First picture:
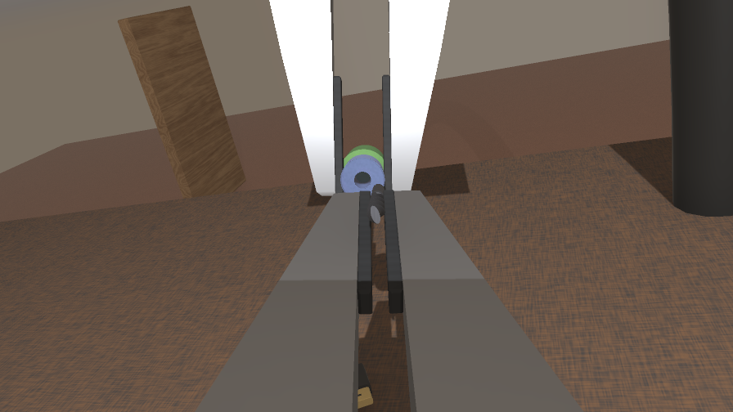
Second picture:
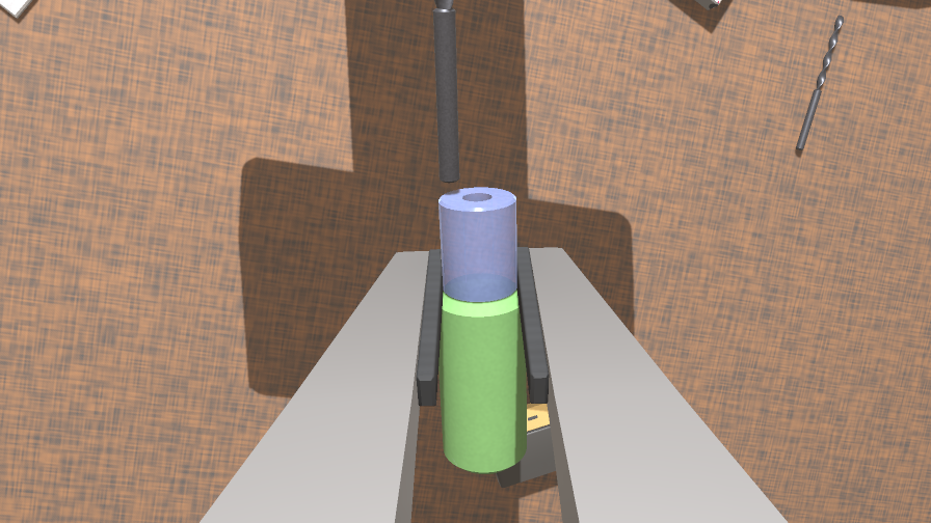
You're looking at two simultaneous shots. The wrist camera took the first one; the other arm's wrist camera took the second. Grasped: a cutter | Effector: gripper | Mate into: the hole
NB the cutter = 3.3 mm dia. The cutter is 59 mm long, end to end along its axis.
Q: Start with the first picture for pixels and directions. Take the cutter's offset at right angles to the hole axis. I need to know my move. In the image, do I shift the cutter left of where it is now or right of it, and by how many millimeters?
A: Left of it, 4.5 mm
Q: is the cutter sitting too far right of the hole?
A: yes
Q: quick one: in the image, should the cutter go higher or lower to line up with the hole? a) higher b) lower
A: a
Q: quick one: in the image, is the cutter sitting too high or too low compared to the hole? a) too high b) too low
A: b
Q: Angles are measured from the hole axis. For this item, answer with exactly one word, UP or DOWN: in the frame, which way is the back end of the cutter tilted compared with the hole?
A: UP
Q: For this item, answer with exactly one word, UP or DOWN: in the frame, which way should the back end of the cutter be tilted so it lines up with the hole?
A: DOWN
